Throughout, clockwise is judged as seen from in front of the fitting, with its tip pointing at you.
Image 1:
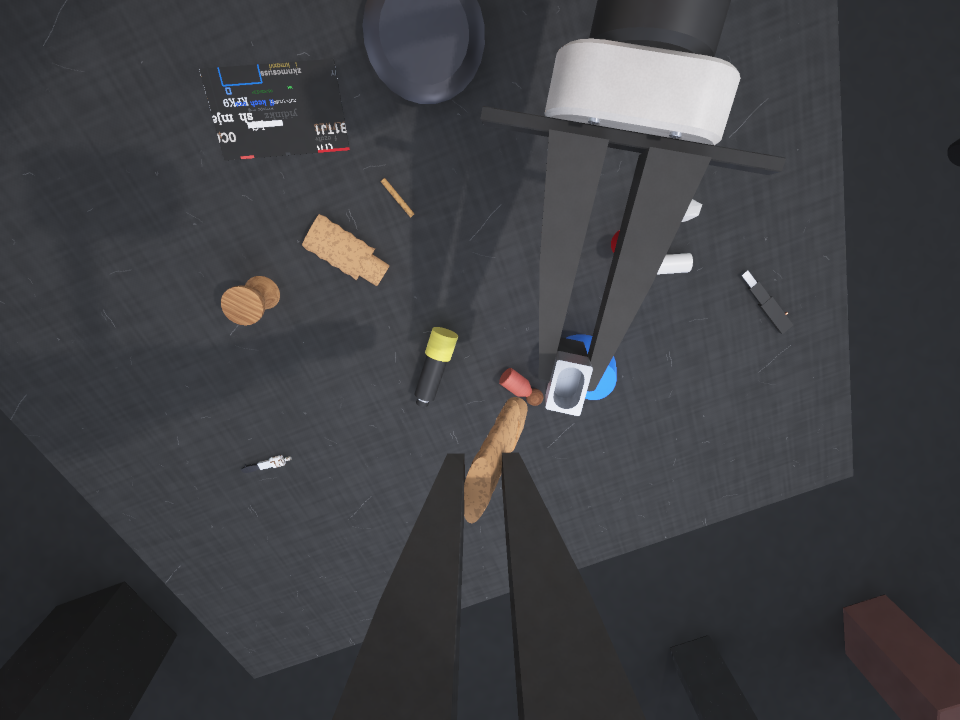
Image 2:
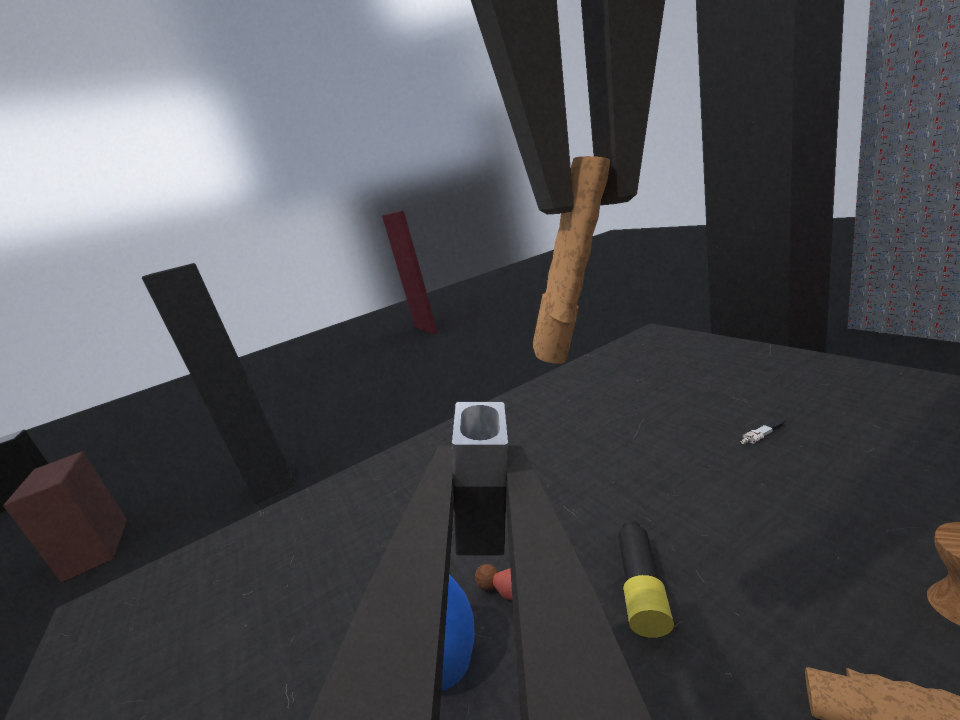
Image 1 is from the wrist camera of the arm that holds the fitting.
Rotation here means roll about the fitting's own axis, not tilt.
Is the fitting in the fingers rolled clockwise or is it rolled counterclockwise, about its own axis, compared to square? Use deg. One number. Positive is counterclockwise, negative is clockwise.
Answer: 11

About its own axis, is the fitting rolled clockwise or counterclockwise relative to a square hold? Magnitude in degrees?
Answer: counterclockwise, 11°
